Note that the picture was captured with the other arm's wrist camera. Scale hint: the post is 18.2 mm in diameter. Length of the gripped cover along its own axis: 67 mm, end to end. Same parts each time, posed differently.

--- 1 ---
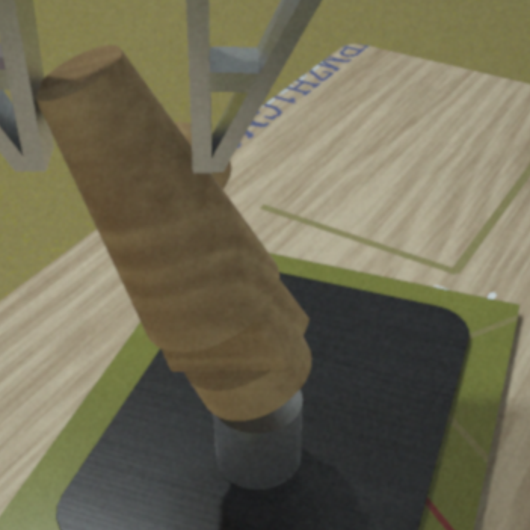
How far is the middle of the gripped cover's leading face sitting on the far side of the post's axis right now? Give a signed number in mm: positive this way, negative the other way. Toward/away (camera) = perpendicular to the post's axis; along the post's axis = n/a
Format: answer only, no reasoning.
0

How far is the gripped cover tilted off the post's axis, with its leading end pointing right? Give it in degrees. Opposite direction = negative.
21
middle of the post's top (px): (257, 399)
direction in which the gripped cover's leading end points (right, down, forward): [0.36, 0.67, 0.64]
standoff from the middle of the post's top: 7 mm

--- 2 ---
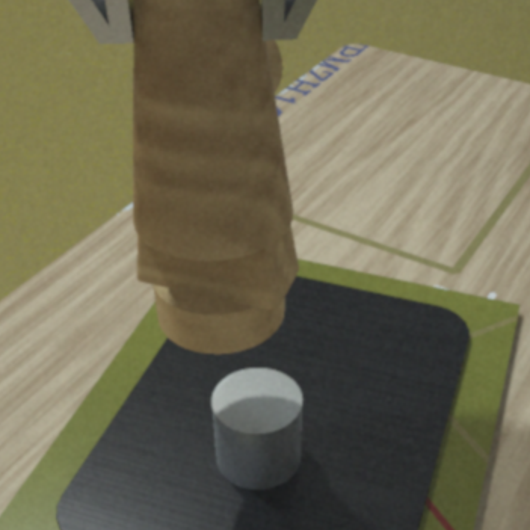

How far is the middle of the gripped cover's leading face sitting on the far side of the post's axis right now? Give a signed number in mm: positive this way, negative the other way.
0

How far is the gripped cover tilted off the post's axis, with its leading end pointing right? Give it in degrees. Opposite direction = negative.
1
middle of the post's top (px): (257, 399)
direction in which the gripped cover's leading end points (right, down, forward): [0.01, 0.74, 0.67]
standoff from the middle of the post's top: 23 mm

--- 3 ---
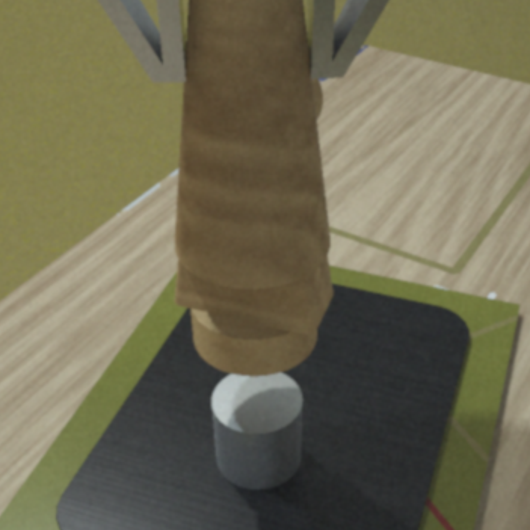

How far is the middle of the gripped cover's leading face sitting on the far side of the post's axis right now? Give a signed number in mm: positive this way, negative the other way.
0

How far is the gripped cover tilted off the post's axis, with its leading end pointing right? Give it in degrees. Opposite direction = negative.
0
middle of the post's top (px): (257, 399)
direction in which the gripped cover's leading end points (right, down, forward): [0.00, 0.74, 0.68]
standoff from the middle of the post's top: 18 mm

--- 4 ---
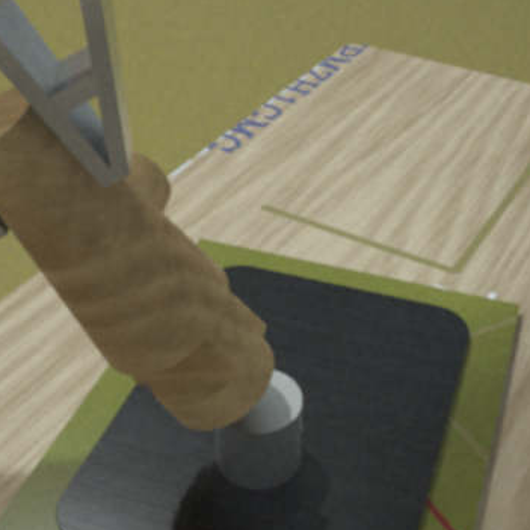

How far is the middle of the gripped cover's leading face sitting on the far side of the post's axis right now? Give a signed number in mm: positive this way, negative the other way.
1

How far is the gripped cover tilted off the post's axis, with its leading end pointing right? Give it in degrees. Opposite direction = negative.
27
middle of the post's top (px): (257, 399)
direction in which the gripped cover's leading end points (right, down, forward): [0.44, 0.59, 0.68]
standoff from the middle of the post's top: 5 mm

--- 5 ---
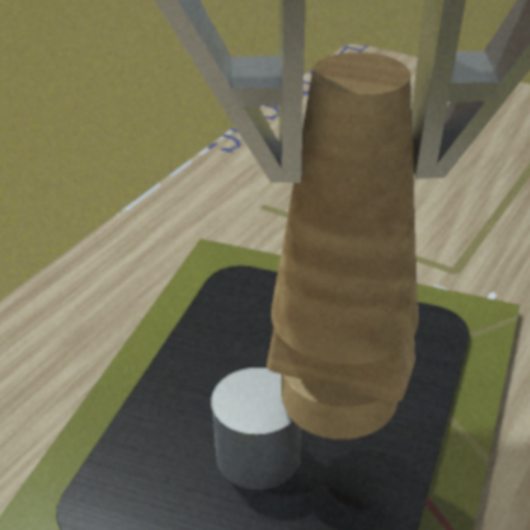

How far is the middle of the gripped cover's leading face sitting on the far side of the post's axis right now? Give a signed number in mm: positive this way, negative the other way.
-1

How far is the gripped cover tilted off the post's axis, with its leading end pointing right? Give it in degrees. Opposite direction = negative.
0
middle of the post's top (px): (257, 399)
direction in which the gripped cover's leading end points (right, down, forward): [0.00, 0.74, 0.68]
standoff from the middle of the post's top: 2 mm

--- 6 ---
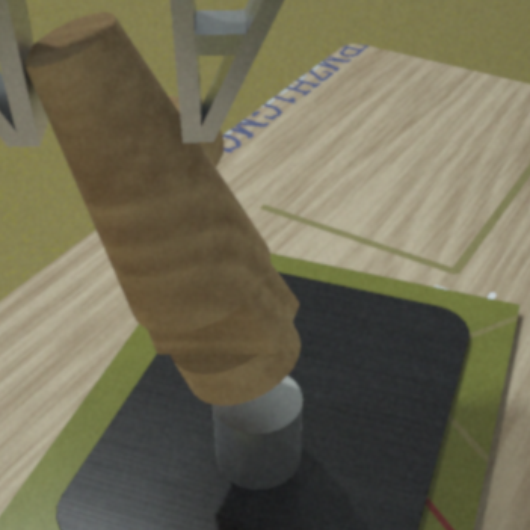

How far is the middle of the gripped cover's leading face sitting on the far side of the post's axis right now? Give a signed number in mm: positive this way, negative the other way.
0

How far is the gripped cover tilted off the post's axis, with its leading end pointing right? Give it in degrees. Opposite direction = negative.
20
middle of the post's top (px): (257, 399)
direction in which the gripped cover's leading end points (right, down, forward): [0.33, 0.68, 0.66]
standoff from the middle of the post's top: 11 mm

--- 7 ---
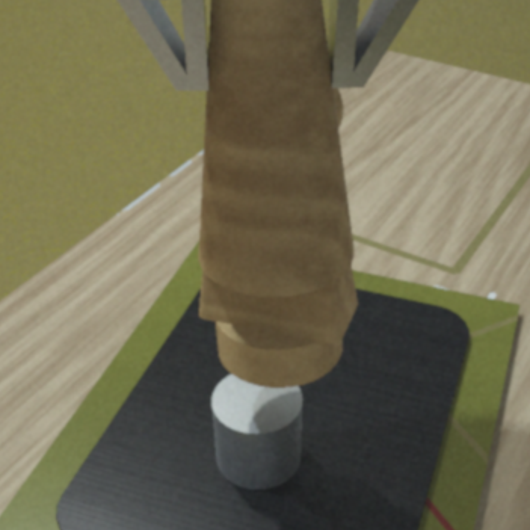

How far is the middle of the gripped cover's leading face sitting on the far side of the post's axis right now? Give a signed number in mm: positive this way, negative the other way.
-2

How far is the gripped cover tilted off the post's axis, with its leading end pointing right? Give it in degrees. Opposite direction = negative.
2
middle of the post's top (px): (257, 399)
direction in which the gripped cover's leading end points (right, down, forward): [0.03, 0.77, 0.64]
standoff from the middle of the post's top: 16 mm

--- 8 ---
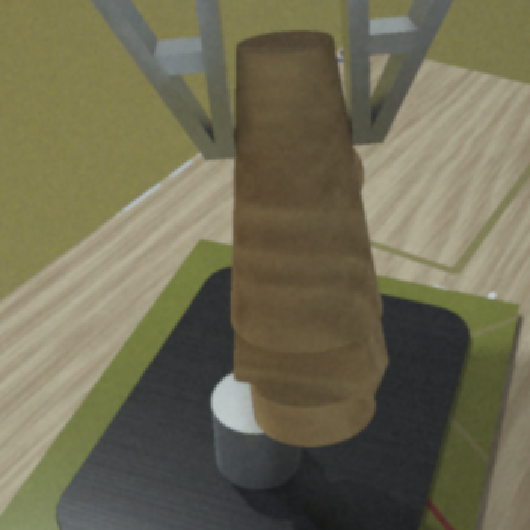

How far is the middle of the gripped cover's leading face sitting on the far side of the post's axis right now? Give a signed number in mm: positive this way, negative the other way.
-8

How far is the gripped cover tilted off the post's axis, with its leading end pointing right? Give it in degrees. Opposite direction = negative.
5
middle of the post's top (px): (257, 399)
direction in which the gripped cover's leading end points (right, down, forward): [0.08, 0.84, 0.54]
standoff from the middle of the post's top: 6 mm
